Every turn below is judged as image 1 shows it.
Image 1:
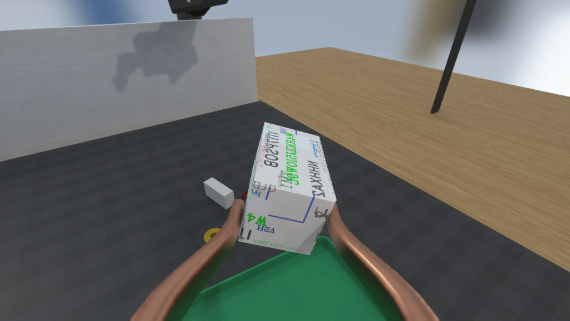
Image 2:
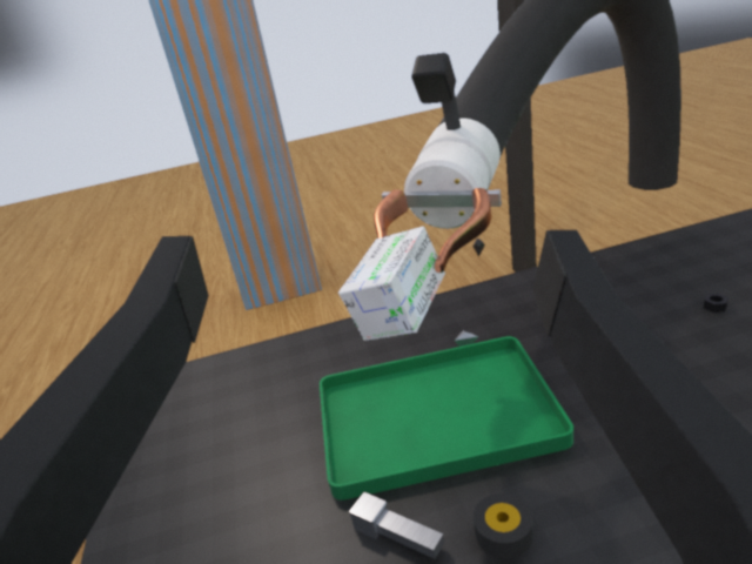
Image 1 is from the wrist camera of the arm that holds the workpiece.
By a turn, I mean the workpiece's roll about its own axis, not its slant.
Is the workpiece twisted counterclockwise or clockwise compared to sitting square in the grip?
clockwise

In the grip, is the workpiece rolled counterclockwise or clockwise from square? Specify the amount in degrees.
clockwise, 16 degrees

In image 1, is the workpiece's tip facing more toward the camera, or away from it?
away
